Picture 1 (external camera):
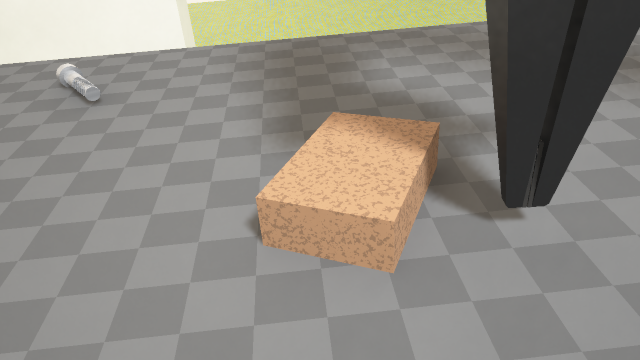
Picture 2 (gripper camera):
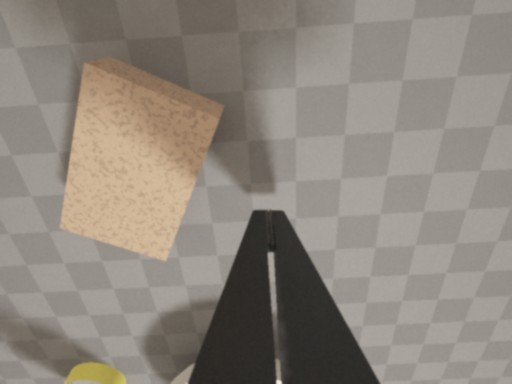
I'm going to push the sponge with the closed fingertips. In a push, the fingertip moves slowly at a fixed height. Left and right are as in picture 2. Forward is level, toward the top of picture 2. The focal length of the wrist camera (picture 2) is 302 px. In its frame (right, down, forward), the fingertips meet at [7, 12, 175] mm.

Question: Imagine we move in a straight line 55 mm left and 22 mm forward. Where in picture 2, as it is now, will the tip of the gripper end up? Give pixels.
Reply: [167, 179]

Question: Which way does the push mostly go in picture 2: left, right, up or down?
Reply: left

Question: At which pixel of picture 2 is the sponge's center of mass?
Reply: [140, 168]

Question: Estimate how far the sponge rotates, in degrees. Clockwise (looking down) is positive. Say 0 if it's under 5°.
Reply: 0

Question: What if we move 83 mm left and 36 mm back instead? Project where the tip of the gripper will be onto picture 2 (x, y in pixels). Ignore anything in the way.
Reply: [136, 260]

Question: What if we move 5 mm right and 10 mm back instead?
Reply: [275, 227]
